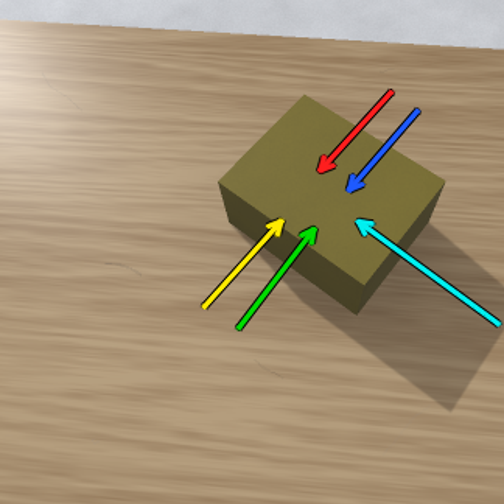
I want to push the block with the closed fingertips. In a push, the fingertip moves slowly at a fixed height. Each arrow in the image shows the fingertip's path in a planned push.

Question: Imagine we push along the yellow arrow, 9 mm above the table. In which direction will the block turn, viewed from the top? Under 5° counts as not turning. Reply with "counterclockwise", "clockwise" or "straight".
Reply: clockwise
